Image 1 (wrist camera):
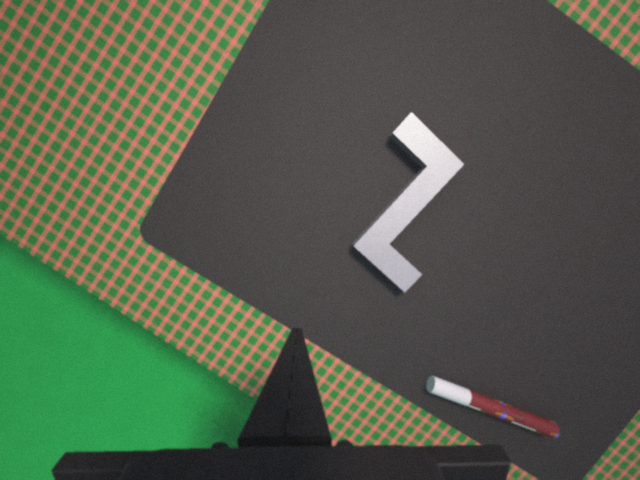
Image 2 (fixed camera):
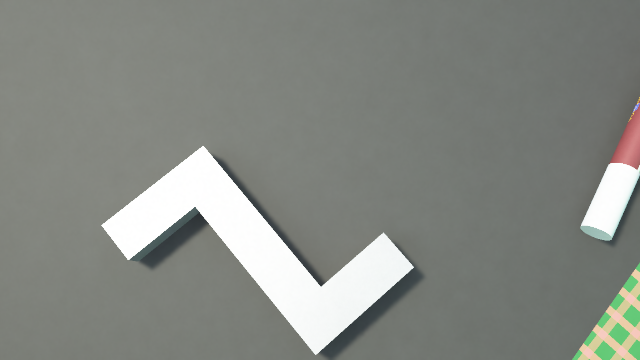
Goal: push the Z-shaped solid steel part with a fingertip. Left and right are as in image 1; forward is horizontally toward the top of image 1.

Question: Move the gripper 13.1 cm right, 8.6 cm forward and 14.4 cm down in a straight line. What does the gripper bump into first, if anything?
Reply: The Z-shaped solid steel part
